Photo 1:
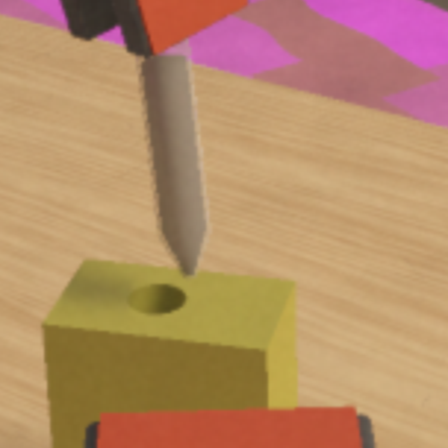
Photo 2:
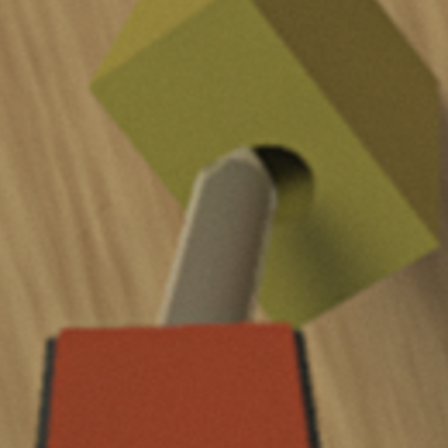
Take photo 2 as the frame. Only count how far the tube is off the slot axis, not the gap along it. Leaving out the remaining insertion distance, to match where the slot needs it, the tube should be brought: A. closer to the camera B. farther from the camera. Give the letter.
B

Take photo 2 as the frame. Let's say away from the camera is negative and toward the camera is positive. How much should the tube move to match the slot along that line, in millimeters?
-6.6 mm

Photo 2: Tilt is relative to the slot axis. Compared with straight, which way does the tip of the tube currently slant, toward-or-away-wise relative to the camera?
Toward the camera

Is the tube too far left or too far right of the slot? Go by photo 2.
left

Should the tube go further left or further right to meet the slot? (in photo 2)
right
